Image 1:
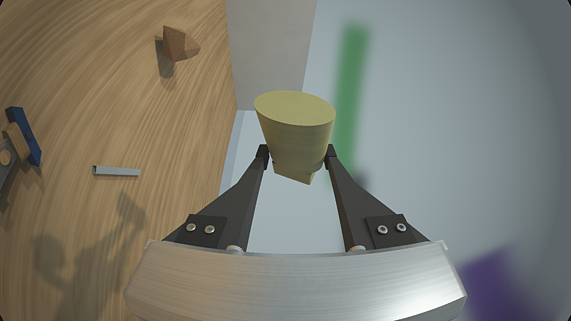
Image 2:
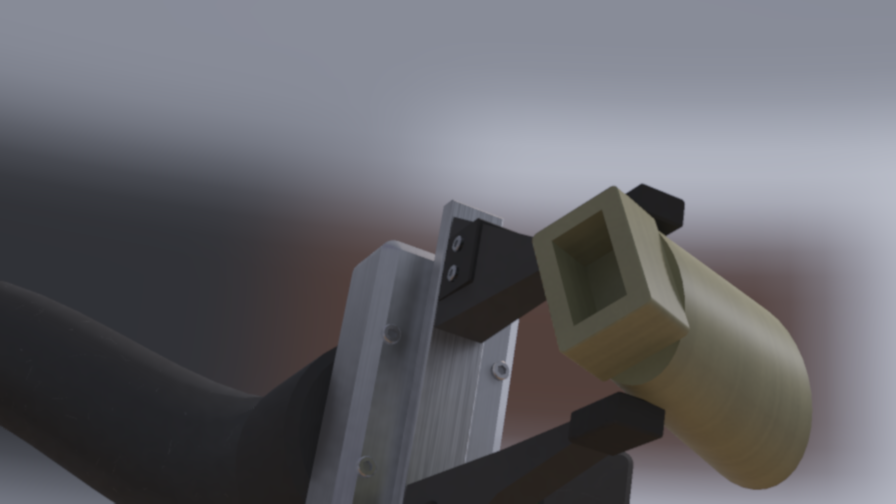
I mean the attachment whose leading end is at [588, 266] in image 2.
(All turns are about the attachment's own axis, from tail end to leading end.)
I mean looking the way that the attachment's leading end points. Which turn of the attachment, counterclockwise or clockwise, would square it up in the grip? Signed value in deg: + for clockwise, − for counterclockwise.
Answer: -23.2

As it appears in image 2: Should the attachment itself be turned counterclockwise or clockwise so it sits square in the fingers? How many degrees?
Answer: clockwise, 23.2°

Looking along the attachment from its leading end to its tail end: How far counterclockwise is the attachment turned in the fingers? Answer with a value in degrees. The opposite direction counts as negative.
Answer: +23.2

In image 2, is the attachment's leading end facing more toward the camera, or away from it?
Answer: toward
